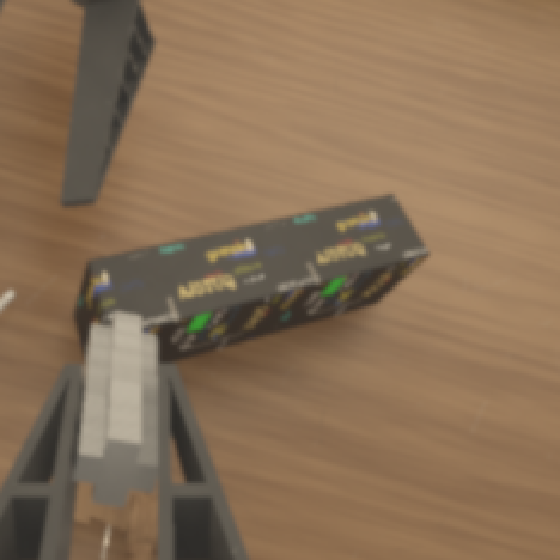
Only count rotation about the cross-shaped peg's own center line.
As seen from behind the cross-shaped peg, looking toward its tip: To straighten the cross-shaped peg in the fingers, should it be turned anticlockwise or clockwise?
anticlockwise
